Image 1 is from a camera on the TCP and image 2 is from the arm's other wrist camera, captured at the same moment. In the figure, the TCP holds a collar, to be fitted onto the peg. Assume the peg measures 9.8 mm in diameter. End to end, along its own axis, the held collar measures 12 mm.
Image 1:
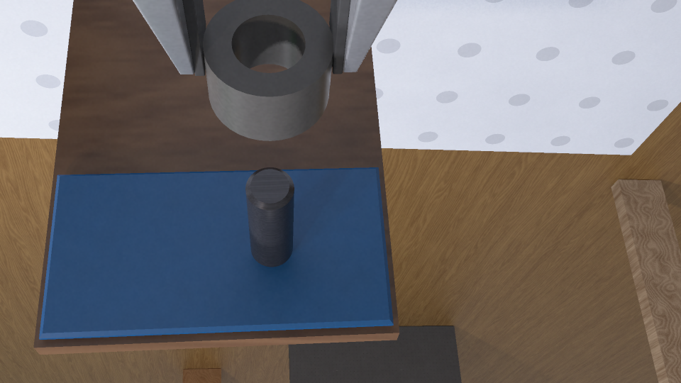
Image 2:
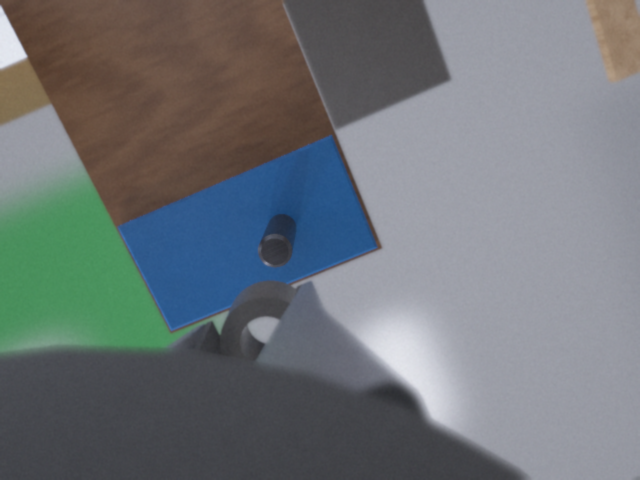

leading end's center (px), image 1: (269, 91)
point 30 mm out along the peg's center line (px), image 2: (264, 284)
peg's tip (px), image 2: (274, 251)
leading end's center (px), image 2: (271, 321)
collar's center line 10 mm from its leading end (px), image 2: (267, 339)
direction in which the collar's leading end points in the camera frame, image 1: [-0.07, 0.48, 0.88]
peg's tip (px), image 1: (269, 186)
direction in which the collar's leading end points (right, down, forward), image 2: [0.00, -0.22, 0.98]
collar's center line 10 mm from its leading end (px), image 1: (268, 50)

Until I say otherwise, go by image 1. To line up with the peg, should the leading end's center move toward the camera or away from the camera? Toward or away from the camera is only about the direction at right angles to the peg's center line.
away

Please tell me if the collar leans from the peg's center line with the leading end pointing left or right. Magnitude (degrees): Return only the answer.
left, 0.6°
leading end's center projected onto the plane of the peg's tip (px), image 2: (283, 267)
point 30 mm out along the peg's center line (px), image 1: (267, 102)
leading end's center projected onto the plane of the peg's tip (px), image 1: (272, 209)
